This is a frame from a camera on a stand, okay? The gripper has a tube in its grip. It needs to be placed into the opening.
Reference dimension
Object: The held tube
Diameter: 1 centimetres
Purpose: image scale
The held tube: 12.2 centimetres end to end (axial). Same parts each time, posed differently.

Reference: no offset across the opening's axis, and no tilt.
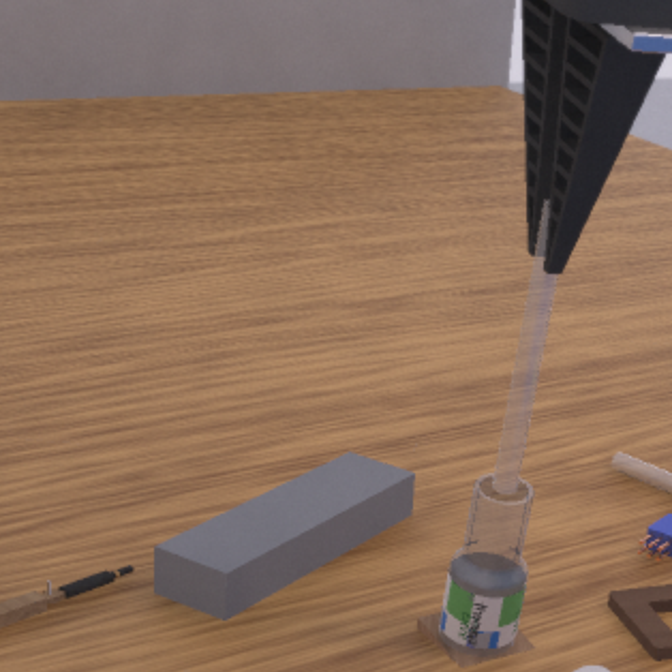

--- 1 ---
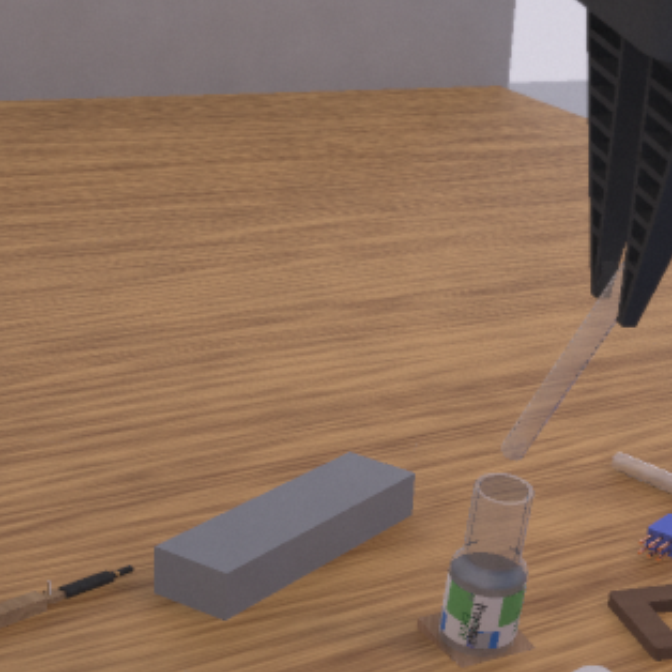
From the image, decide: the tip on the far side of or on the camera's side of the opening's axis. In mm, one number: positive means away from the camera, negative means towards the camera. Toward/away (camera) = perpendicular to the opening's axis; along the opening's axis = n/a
5.1
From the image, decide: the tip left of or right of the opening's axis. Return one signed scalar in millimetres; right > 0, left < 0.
0.5
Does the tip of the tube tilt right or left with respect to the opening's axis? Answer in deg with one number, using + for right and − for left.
-14
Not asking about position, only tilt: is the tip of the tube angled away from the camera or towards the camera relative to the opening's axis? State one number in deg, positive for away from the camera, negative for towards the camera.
24

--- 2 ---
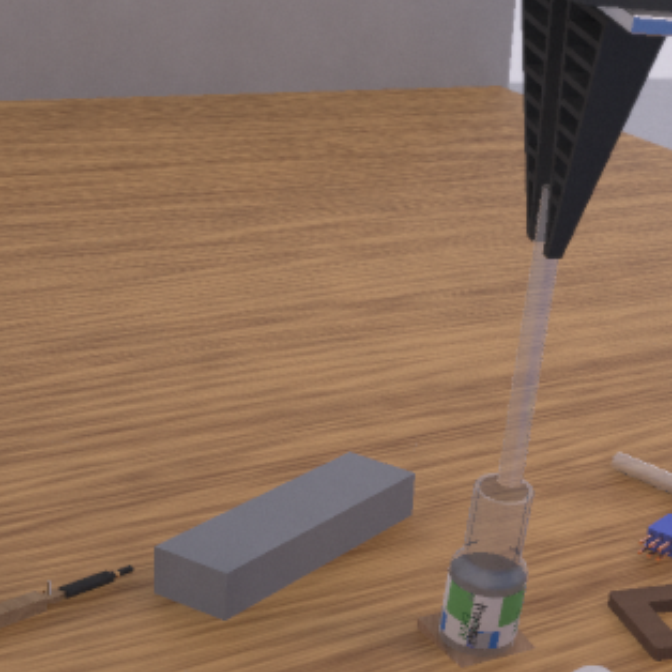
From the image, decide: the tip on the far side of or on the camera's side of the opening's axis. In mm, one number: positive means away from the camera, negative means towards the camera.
-2.9
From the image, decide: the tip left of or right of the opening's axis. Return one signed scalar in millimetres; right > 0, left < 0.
1.5
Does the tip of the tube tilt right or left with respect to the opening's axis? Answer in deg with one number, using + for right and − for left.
1
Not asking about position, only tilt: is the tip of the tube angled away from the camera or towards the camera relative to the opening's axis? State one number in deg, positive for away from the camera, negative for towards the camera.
-3

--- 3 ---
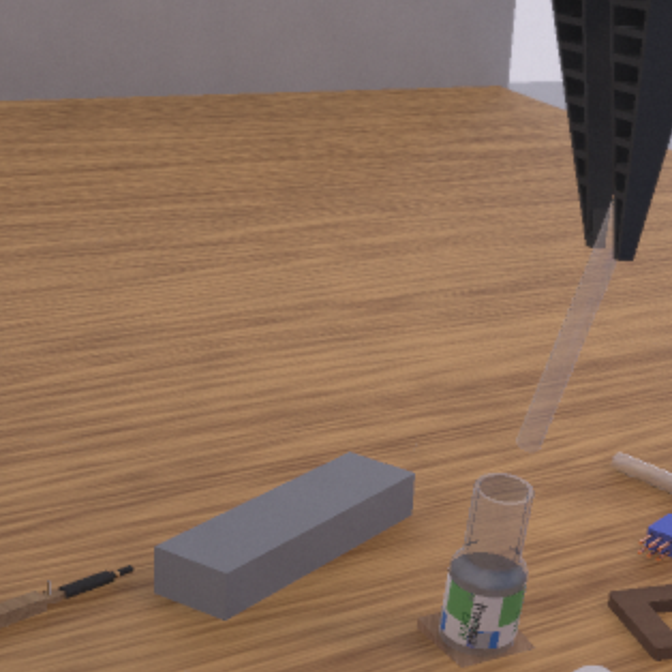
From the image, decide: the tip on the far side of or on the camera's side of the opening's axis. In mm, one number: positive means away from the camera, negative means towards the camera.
2.4
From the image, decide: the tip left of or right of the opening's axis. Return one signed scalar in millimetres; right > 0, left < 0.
6.0
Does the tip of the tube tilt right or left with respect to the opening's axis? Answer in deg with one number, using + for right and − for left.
-8
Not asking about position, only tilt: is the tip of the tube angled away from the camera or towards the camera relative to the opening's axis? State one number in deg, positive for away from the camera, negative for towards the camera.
13

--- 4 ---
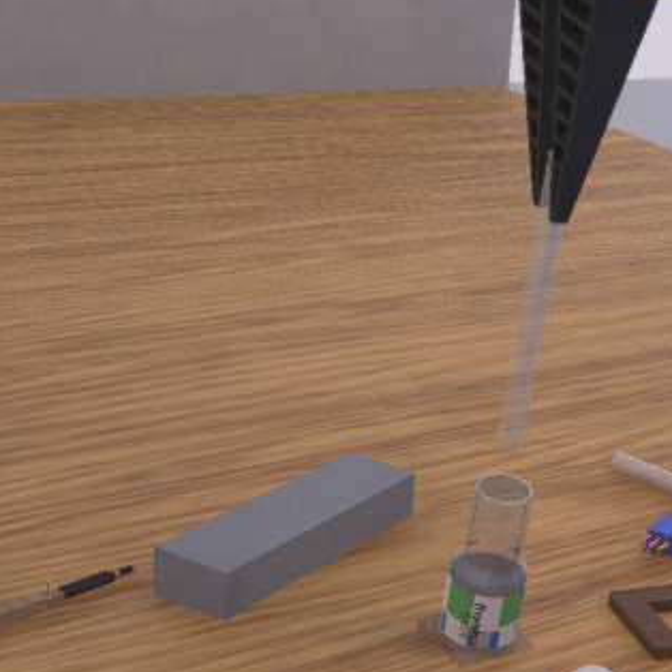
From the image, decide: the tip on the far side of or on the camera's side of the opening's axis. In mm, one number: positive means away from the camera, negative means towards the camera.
1.0
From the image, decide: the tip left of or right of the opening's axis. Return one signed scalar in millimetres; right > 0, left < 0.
-1.4
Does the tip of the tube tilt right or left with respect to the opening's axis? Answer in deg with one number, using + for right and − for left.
0
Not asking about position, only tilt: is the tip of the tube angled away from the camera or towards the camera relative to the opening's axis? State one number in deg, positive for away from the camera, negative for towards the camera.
0
